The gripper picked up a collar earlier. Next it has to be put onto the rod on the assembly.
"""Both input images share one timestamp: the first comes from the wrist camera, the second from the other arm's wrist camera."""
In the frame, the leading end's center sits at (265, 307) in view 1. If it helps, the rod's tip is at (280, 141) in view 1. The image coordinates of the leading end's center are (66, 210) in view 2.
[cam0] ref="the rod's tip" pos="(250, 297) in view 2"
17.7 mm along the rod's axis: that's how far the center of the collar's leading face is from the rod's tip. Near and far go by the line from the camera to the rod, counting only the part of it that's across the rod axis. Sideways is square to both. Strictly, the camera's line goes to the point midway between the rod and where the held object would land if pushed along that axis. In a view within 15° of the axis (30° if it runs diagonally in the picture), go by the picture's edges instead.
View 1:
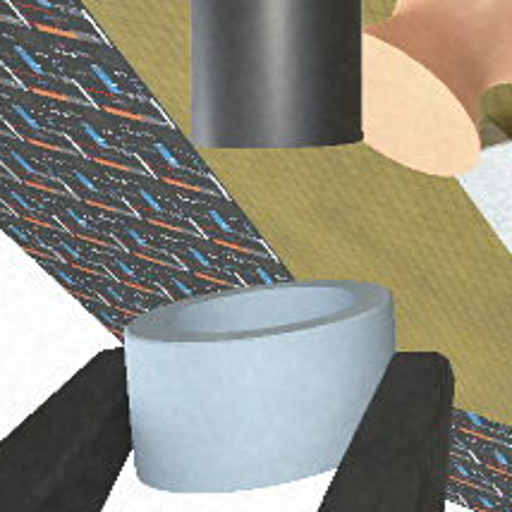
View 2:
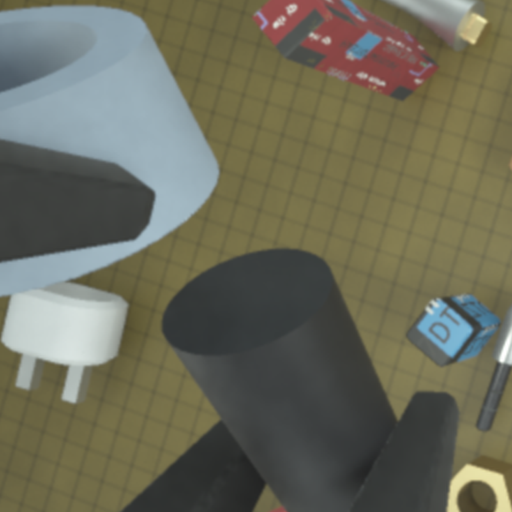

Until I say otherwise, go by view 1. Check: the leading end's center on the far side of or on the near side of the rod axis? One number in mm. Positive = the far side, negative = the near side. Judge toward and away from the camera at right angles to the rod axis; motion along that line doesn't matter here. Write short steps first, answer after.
View 1: leading end at (265, 307), rod at (280, 141)
View 2: leading end at (66, 210), rod at (250, 297)
Let g be the gap along the axis, d the offset away from view 1's camera, and s the offset to the right in view 1
s ≈ -1.8 mm
In view 1 it looks 18.5 mm out along the axis: 1.0 g - 0.09 d = 18.5
In view 2 it looks -9.8 mm across the axis (right is positive): 0.97 d + 0.26 s = -9.8
Solving: g = 17.6 mm, d = -9.6 mm
So: -9.6
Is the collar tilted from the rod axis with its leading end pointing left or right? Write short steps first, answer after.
Leading end at (265, 307)
10 mm back along its center line: (271, 395)
If it were straight, that would be at (267, 395)
The difference has a component of 4.5 px right
At about 10.17 px/mm, that's 4.5 / 10.17 = 0.4 mm
Its tail end leans asin(0.4 / 10) = 2° that way, so its leading end points left
So: Left
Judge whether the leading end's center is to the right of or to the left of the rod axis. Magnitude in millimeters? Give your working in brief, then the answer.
Leading end at (265, 307), rod at (280, 141)
Gap along the axis ≈ 17.7 mm
Pushed straight on, it lands at (262, 149)
Its miss has a component of 18.1 px left
Scale that way ≈ 9.85 px/mm
Offset = 18.1 / 9.85 = 1.8 mm
So: 1.8 mm left
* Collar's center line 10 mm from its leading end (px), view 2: (2, 119)
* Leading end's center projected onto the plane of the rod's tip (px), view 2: (154, 333)
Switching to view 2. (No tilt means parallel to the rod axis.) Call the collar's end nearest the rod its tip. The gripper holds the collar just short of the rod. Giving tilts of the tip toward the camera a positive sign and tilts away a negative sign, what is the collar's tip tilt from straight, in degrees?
+3°
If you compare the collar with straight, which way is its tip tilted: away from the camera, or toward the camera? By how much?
Toward the camera, 3 degrees
